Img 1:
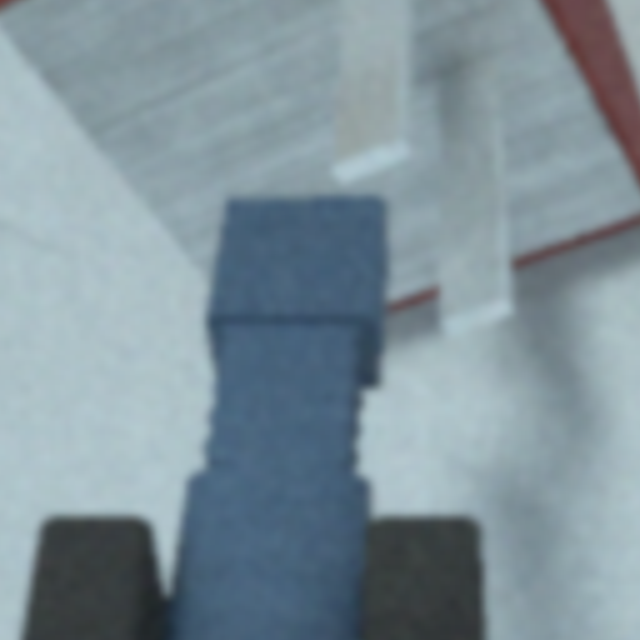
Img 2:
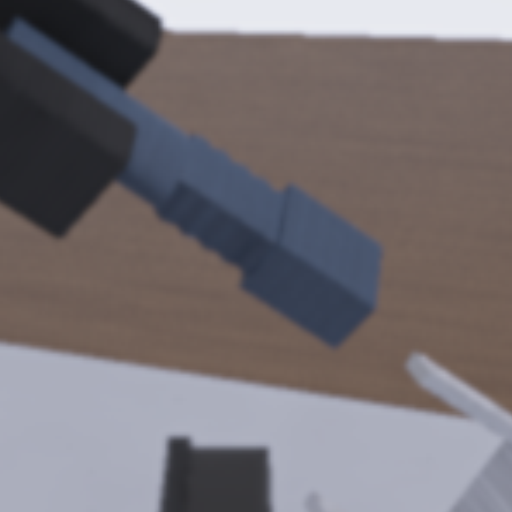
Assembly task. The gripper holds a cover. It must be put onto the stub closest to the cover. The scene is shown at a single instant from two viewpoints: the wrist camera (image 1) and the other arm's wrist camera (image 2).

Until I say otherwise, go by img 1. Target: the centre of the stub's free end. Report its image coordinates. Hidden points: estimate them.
[371, 161]
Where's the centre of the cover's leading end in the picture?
[309, 231]
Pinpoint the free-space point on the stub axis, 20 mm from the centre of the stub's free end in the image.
[366, 304]
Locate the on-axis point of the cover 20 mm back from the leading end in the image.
[289, 393]
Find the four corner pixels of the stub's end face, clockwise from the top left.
[330, 167], [402, 138], [413, 155], [341, 184]
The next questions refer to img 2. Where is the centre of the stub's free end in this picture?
[418, 367]
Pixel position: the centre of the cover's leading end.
[359, 297]
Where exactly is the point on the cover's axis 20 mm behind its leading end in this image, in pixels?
[236, 214]
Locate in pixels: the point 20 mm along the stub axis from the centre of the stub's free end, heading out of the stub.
[298, 288]
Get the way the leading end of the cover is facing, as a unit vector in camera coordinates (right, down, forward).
[0.80, 0.49, 0.34]
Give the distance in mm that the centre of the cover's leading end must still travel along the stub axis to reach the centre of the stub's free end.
11 mm
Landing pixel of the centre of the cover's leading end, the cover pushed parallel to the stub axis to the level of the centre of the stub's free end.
[421, 339]
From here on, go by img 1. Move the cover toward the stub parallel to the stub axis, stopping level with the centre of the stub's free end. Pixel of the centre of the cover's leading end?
[315, 158]
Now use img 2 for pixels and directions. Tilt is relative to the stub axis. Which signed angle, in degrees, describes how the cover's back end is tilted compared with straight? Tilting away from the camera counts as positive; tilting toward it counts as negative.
+2°
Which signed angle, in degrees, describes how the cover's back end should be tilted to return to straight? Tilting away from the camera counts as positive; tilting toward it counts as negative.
-2°
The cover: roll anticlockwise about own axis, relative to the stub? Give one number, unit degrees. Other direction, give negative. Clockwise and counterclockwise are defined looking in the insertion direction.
-25
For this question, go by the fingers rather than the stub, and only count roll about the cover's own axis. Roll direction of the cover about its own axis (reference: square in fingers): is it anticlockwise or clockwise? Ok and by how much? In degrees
anticlockwise, 2°
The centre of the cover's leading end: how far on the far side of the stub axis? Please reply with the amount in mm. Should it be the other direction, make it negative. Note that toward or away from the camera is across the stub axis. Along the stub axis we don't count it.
4
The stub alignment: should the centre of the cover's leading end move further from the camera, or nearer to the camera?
nearer
